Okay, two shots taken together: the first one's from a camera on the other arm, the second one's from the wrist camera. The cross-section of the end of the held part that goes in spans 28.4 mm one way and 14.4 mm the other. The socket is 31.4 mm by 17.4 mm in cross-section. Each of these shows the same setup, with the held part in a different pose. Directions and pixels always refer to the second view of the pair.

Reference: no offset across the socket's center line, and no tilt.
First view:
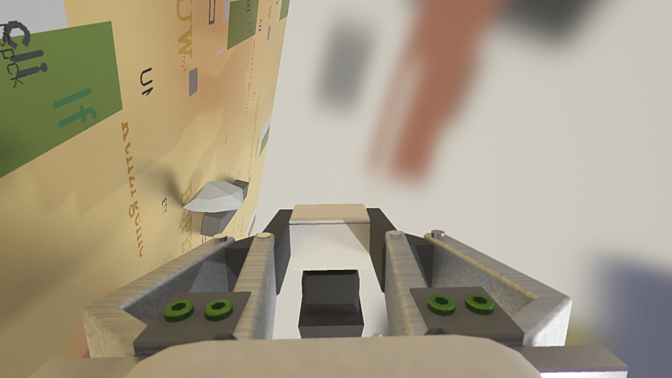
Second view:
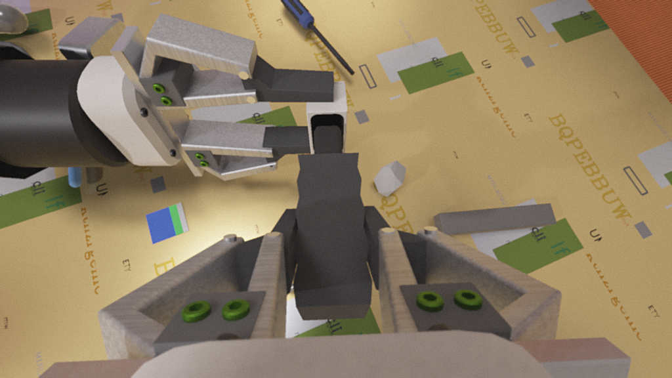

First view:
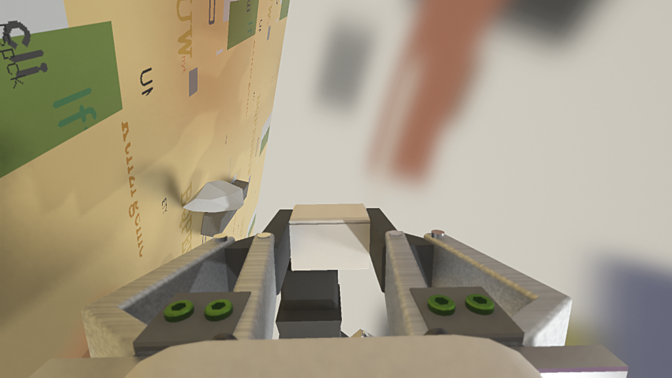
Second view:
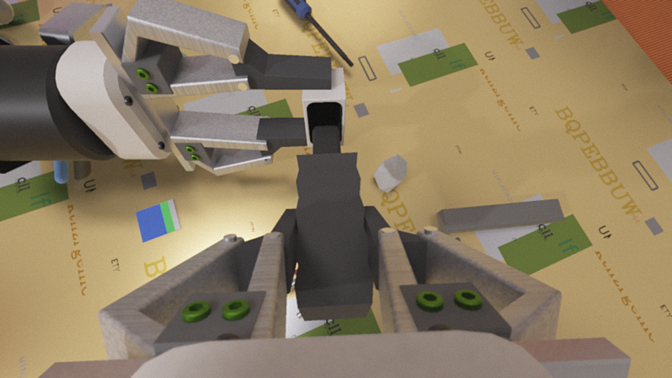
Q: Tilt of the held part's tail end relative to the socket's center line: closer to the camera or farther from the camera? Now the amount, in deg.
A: 0°
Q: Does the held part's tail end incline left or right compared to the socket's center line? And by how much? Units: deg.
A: Right, 1°
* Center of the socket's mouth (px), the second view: x=325, y=125

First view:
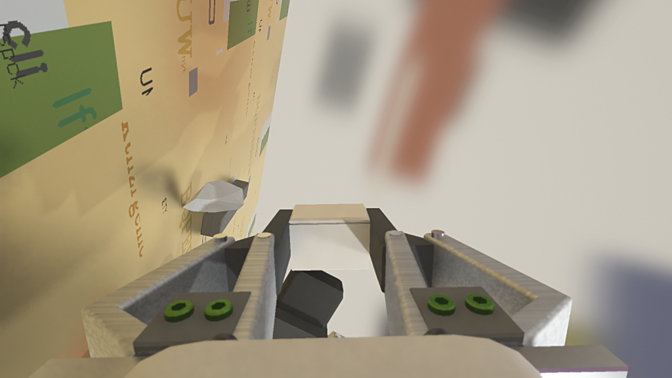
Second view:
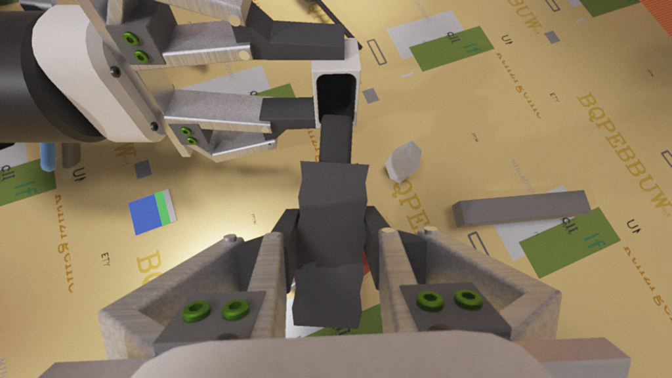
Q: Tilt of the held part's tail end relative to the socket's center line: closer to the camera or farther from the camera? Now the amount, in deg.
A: Farther, 31°
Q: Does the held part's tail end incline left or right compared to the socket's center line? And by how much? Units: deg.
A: Left, 6°
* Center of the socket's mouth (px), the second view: x=336, y=102

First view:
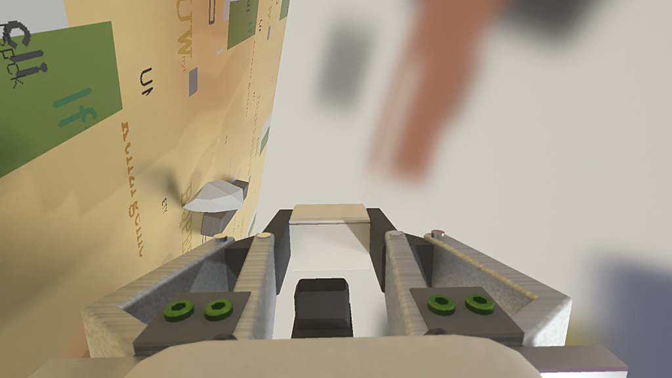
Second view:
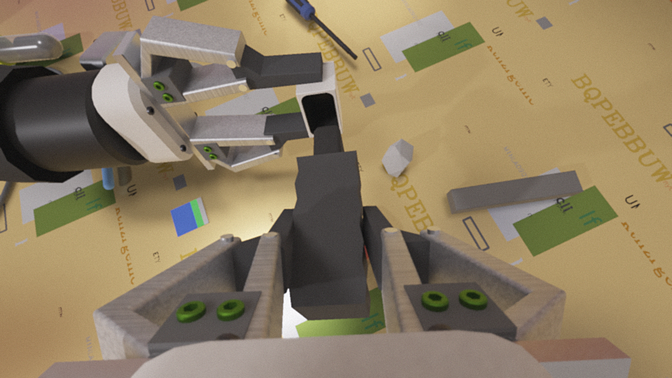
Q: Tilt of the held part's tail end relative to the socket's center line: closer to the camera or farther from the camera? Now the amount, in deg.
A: 0°
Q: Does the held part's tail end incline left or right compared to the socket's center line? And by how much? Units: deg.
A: Left, 1°
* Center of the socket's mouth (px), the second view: x=321, y=115

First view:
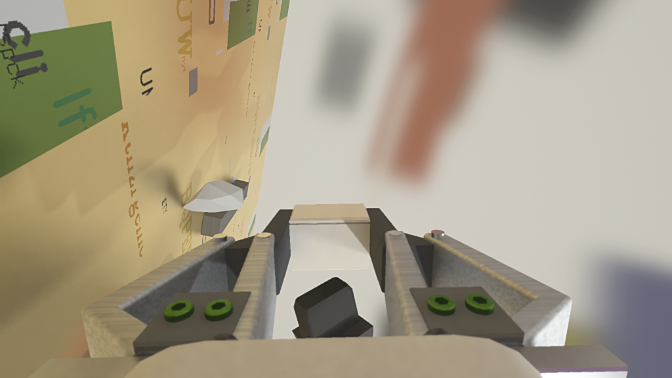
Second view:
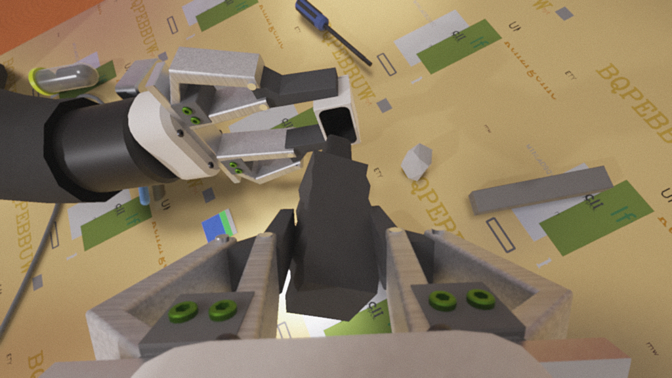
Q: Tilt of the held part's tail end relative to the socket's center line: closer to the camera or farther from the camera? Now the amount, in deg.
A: Closer, 12°
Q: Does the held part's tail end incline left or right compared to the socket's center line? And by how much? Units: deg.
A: Left, 2°
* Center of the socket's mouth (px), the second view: x=338, y=128
